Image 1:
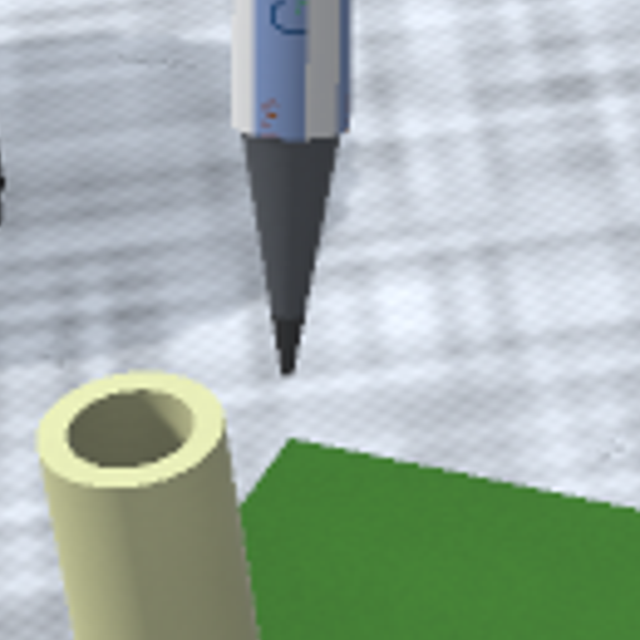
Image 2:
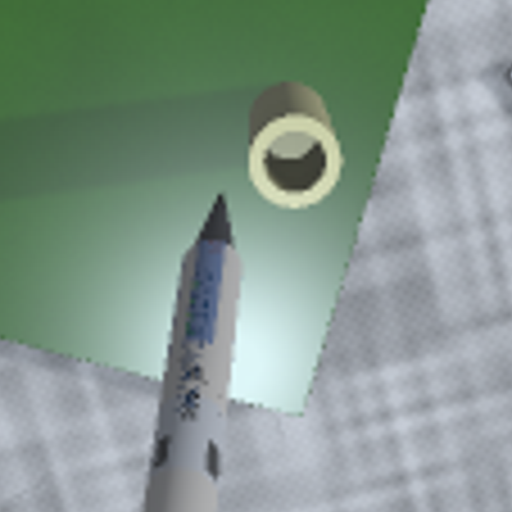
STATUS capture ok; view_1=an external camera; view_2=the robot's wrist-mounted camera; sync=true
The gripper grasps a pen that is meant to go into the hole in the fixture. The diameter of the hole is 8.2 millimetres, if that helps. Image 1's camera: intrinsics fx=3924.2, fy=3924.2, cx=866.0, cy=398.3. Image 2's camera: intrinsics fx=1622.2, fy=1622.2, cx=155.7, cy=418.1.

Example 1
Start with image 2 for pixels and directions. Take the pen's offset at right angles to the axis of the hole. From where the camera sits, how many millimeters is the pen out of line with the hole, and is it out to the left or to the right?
9.6 mm, to the left
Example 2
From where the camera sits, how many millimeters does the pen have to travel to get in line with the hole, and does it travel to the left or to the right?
9.6 mm, to the right
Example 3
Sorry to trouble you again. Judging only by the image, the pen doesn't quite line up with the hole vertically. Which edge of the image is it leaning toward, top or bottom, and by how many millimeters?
Bottom, 4.3 mm
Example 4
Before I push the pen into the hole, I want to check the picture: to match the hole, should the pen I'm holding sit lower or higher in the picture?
higher
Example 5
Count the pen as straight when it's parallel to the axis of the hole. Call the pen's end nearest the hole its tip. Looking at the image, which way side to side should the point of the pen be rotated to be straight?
Left
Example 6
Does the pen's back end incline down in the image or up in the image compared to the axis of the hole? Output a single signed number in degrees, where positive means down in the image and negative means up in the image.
21
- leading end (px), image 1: (287, 375)
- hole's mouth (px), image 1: (130, 428)
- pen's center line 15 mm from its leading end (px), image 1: (290, 150)
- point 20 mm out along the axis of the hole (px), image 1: (85, 172)
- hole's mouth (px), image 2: (294, 161)
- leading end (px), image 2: (221, 195)
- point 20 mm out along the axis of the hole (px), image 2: (299, 188)
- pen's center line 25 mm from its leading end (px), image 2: (206, 304)
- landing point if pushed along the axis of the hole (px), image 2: (221, 193)
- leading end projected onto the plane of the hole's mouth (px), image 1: (289, 392)
